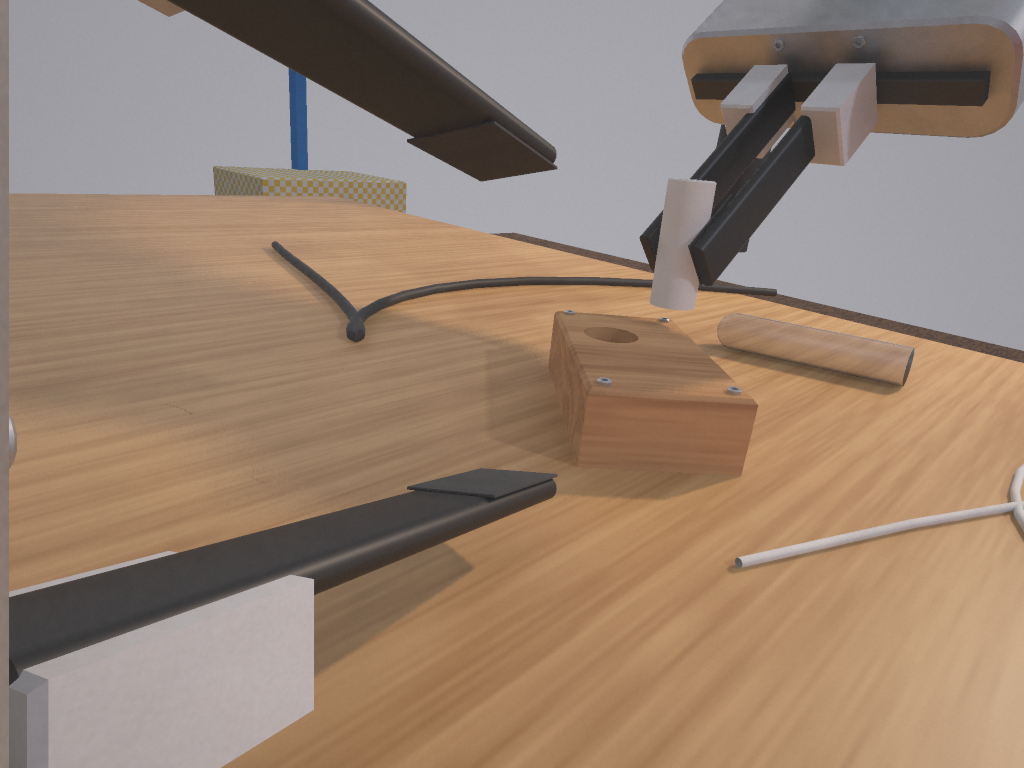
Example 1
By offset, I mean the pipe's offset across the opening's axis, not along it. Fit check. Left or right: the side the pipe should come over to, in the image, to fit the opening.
Left

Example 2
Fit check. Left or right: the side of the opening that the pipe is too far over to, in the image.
Right

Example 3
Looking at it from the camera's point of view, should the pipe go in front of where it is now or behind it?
front

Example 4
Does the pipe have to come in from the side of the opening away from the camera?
Yes

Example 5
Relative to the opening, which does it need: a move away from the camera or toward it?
toward
